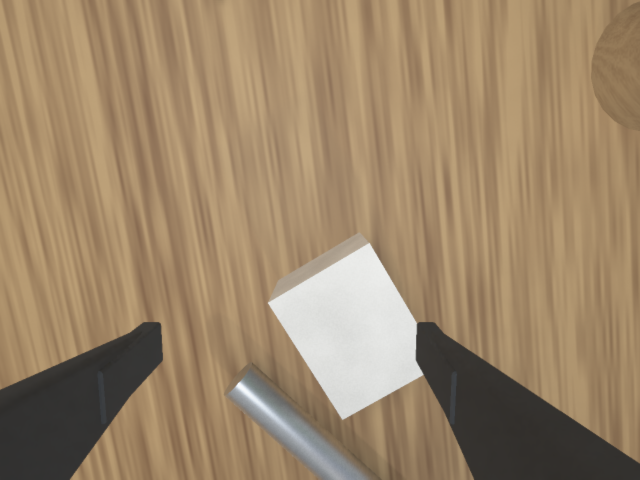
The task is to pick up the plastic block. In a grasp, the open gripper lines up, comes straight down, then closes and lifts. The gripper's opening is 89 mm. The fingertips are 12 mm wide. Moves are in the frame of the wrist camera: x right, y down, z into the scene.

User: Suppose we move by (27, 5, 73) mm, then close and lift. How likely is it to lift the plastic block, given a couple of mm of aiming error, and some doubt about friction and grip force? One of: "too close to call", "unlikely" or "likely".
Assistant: likely
